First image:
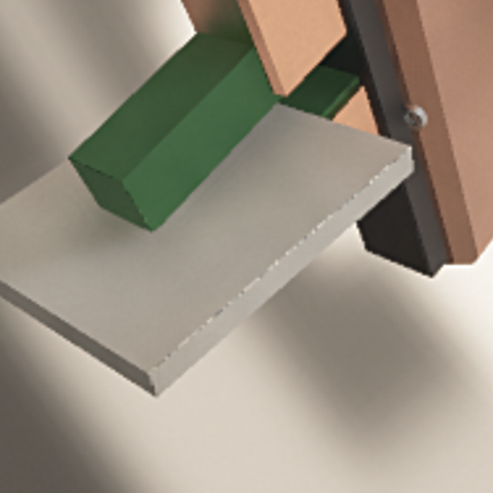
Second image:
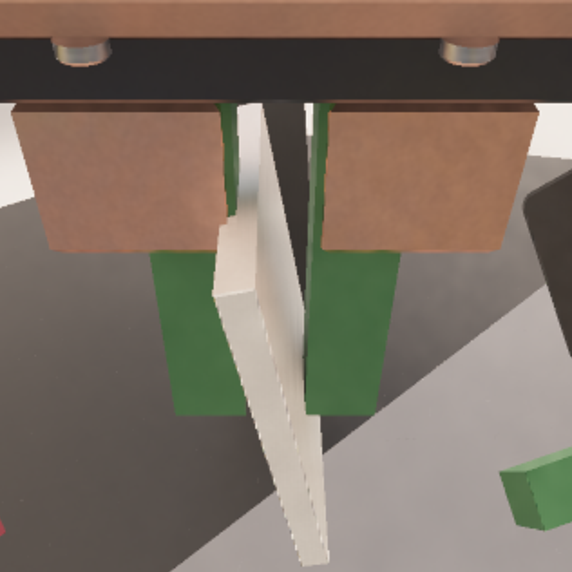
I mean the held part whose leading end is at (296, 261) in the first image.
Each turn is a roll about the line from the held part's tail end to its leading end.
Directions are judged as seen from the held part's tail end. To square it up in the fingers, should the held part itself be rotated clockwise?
yes

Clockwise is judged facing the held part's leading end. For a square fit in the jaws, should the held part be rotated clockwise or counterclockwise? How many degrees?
12° counterclockwise

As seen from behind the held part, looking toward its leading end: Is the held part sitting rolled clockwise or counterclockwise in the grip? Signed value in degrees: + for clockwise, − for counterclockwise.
-12

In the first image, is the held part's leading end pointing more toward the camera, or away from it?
toward

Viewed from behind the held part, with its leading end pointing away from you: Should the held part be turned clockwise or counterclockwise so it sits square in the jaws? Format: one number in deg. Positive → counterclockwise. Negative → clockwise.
-12
